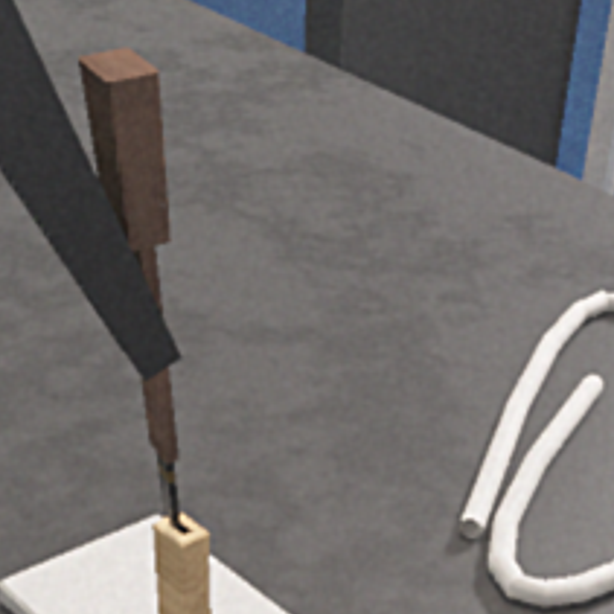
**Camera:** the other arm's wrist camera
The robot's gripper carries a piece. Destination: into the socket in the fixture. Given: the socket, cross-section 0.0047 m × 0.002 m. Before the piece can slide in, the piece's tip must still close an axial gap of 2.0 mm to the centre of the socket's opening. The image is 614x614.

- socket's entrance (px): [180, 527]
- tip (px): [172, 519]
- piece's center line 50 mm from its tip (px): [137, 232]
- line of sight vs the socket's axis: 56°
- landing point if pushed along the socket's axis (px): [173, 529]

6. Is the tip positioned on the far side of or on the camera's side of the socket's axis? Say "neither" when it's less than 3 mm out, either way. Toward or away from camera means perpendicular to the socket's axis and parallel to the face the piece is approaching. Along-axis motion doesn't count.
neither

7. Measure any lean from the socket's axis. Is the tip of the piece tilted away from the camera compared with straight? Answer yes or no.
yes

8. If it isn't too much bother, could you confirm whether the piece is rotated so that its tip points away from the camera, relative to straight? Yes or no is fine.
Yes

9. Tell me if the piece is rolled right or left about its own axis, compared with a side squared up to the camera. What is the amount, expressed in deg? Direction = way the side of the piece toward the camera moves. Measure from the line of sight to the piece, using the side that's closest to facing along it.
Unclear from this view: somewhere between 18° left and 33° right. I'd look again from closer, or from another side.

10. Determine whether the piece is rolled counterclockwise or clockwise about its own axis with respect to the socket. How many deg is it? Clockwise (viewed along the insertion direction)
Unclear from this view: probably between 46° clockwise and 5° counterclockwise. A closer look or another angle would help.

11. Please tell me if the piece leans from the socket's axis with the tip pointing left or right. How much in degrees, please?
right, 3°

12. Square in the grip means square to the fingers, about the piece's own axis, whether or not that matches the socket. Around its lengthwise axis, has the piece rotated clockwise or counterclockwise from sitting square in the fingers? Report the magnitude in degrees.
Hard to tell from this view: somewhere between 29° clockwise and 21° counterclockwise. I'd look again from closer, or from another side.
